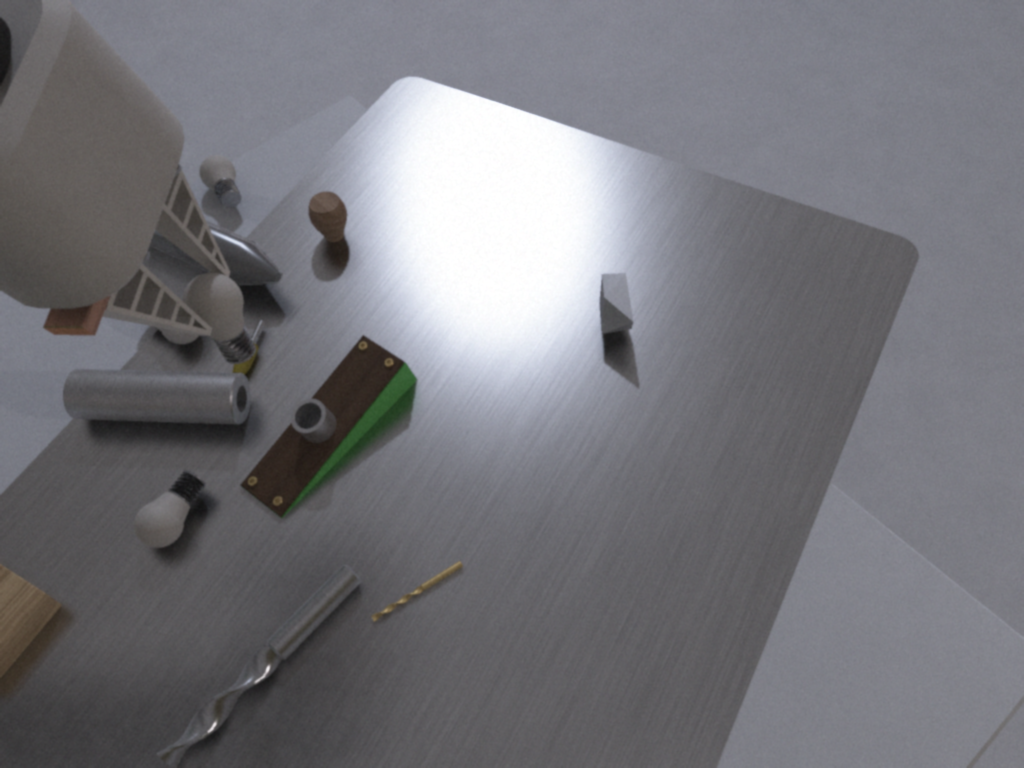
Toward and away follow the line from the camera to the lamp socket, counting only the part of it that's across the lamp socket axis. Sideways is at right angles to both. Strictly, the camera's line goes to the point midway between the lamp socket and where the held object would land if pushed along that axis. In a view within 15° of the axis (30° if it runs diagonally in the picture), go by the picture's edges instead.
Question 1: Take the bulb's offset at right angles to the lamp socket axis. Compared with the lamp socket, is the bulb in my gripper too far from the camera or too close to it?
It's too close to the camera.
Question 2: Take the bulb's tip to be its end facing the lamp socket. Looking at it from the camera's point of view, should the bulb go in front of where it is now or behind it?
behind
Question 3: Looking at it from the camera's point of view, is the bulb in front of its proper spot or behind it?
front
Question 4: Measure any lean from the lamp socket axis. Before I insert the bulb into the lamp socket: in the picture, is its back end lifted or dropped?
Lifted
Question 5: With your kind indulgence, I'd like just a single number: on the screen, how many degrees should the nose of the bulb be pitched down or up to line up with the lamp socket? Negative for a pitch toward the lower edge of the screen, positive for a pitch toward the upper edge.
+15°
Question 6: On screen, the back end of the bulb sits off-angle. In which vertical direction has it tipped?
Up
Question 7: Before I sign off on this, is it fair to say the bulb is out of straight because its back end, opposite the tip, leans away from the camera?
Yes
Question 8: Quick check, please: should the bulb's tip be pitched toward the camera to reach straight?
No
